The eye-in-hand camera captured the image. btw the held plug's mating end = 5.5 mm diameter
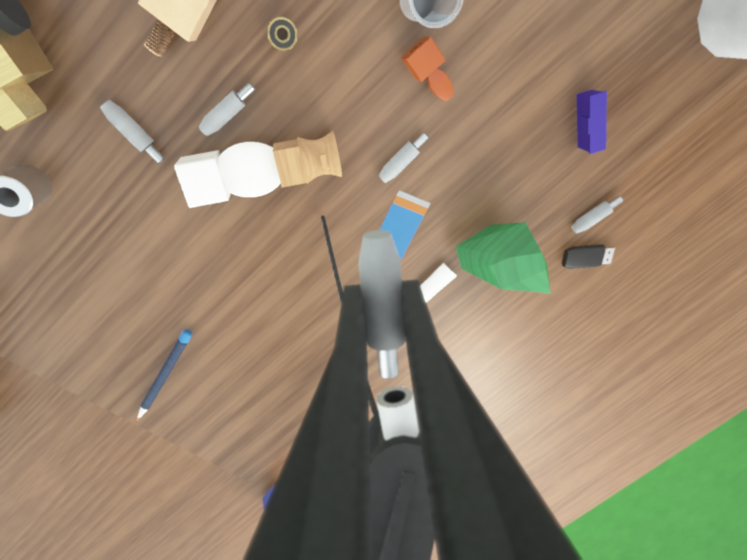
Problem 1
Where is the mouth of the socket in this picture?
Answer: [394, 396]
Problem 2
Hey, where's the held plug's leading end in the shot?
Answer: [389, 374]
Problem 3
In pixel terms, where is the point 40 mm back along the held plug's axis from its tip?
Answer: [377, 236]
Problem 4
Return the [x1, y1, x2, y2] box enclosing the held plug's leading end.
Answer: [382, 370, 395, 378]
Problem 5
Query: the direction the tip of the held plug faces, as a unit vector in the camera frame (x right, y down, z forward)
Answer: [0.08, 0.91, 0.41]
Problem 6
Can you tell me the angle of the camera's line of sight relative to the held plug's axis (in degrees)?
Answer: 55°
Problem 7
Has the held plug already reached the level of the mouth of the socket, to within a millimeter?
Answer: no
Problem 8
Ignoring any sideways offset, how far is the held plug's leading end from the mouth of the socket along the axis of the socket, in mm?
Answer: 4.5 mm
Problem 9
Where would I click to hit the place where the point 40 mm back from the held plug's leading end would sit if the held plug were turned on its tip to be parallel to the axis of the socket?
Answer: [364, 235]
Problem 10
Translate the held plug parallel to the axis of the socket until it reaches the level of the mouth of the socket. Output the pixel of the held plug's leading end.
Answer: [391, 388]
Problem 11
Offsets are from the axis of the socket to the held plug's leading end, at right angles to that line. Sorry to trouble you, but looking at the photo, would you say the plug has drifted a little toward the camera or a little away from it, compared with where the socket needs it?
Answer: away
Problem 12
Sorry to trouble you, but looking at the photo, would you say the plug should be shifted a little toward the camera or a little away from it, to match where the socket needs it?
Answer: toward
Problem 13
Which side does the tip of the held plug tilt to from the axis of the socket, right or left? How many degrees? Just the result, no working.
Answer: left, 4°
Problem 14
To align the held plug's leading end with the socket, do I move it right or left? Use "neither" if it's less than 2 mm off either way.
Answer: neither
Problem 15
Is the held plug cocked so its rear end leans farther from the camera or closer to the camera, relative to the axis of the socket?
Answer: closer
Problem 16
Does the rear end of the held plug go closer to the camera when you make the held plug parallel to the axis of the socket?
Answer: no
